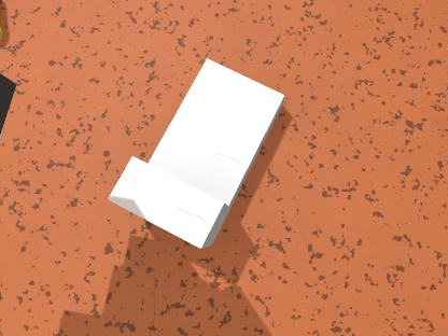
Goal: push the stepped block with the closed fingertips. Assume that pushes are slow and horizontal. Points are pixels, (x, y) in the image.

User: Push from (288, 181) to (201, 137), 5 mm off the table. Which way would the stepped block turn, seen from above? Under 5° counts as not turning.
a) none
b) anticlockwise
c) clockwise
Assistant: b
